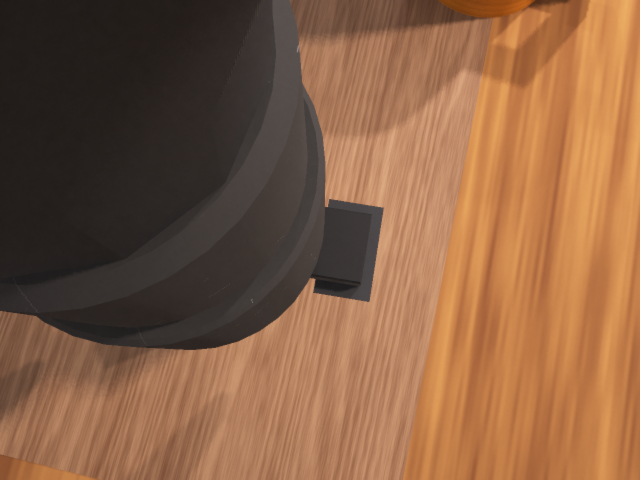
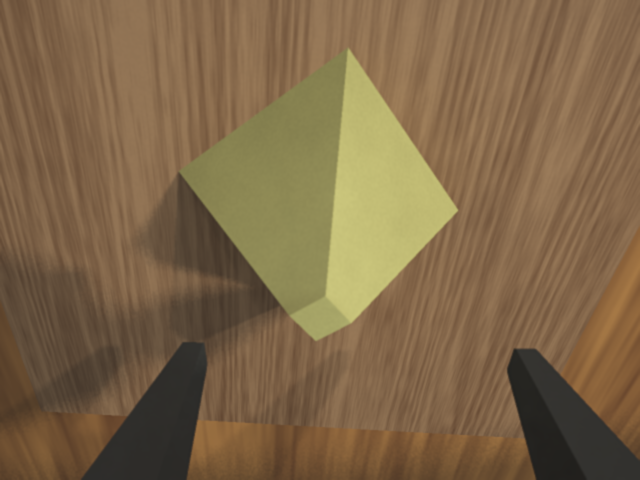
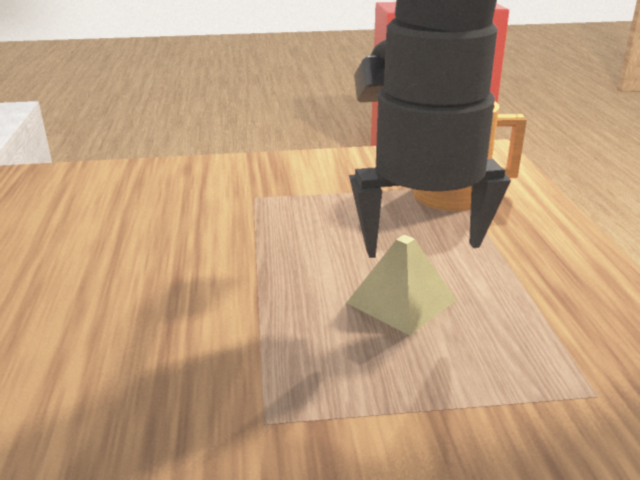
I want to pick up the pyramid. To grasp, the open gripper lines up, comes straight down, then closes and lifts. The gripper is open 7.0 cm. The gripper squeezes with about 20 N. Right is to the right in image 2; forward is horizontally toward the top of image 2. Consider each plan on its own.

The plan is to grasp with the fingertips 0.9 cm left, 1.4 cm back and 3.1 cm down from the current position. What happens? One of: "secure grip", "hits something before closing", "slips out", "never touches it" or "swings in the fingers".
slips out

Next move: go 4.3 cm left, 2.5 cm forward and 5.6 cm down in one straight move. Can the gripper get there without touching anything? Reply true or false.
false

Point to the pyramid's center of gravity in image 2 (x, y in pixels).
(321, 220)
